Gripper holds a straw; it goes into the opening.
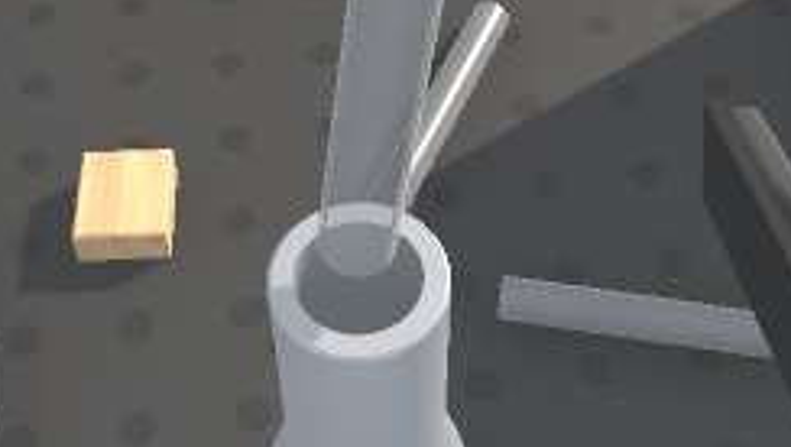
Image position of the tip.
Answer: [355, 244]

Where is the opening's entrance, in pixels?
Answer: [358, 276]

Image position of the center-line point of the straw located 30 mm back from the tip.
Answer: [390, 31]

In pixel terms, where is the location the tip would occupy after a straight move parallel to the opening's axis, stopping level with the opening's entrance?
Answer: [357, 274]

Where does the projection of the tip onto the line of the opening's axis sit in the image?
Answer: [357, 247]

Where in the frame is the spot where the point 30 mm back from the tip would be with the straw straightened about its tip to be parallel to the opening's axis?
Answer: [346, 56]

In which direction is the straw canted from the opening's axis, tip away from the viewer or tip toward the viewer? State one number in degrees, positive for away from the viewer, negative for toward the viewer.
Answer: -6

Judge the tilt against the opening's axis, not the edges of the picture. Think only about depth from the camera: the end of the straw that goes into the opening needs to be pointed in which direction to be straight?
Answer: Away from the camera

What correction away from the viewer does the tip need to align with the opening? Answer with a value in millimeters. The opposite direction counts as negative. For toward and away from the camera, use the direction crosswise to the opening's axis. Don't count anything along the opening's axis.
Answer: -0.3

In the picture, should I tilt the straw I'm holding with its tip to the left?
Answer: No

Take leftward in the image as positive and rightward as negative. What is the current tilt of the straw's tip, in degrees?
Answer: 8°
